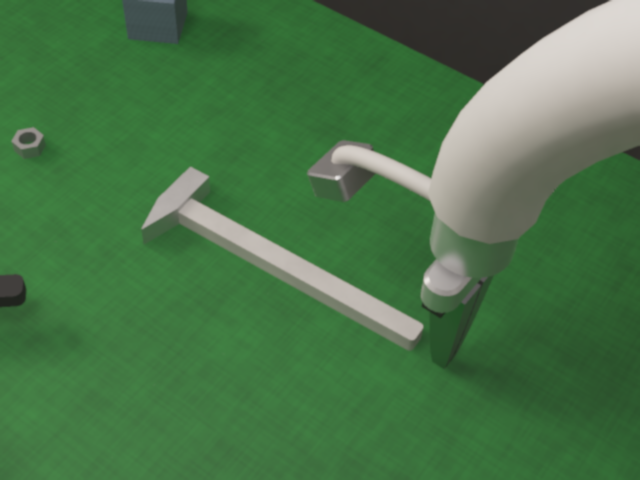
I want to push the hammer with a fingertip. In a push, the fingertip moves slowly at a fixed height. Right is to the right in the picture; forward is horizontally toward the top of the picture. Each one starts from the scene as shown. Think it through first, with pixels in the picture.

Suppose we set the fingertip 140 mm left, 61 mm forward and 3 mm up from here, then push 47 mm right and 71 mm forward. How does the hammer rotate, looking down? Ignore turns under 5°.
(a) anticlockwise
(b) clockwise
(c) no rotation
Center of mass: (196, 212)
Path: (273, 292) to (328, 228)
Looking along the push, its line passes 107 mm right of the center of mass.
Pushing on the right turns it counterclockwise.
Answer: a

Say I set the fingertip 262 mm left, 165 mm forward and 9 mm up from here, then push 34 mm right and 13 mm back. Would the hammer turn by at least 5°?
Center of mass: (196, 212)
Path: (141, 192) to (177, 204)
The line of the push goes through the center of mass.
That leaves almost no lever to turn it.
Answer: No.

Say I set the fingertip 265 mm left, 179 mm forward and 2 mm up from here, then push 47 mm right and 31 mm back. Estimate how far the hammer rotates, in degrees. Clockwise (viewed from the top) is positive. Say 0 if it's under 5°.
Center of mass: (196, 212)
Path: (140, 185) to (189, 212)
Looking along the push, its line passes 2 mm right of the center of mass.
That leaves almost no lever to turn it.
Answer: 0

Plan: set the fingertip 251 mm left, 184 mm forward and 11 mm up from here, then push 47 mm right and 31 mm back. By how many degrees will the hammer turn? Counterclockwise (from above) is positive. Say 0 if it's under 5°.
Center of mass: (196, 212)
Path: (155, 175) to (204, 202)
Looking along the push, its line passes 10 mm left of the center of mass.
Pushing on the left turns it clockwise.
Answer: -7

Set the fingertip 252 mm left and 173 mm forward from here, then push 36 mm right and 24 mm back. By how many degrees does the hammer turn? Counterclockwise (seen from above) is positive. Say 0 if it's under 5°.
Center of mass: (196, 212)
Path: (154, 193) to (192, 214)
The line of the push goes through the center of mass.
That leaves almost no lever to turn it.
Answer: 0
